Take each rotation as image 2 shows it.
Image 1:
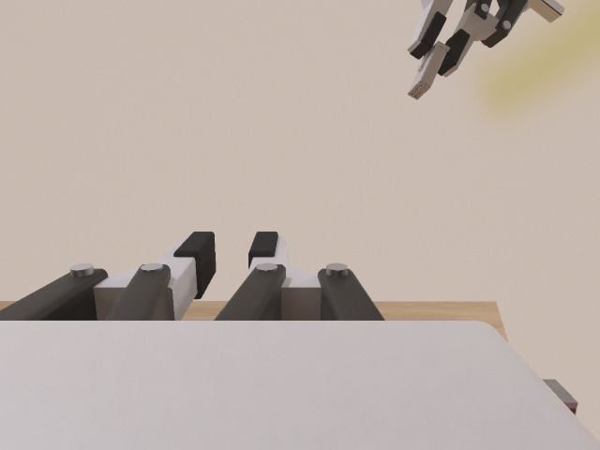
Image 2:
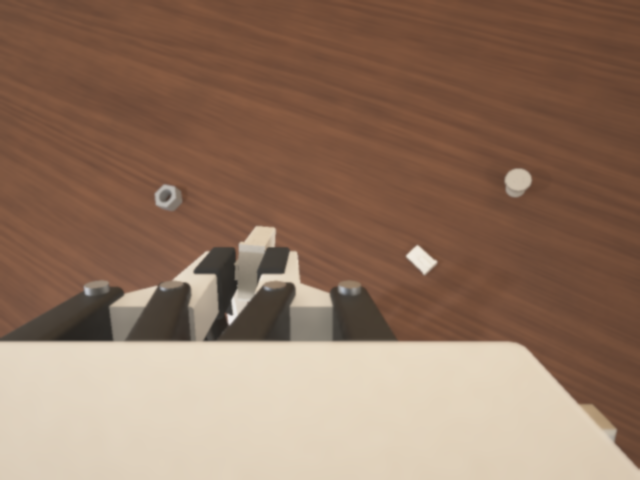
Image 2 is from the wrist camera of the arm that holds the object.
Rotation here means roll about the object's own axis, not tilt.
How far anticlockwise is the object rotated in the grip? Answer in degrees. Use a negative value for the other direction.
-5
